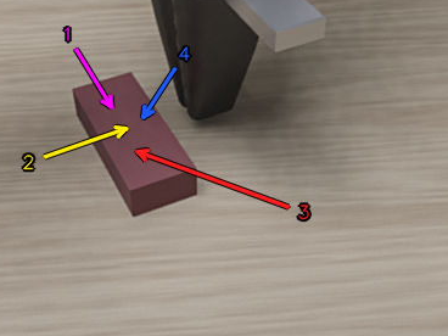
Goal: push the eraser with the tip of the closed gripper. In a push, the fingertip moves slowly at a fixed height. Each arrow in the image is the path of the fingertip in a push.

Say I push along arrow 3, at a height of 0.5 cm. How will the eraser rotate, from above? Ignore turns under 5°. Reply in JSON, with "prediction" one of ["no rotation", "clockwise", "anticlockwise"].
{"prediction": "clockwise"}
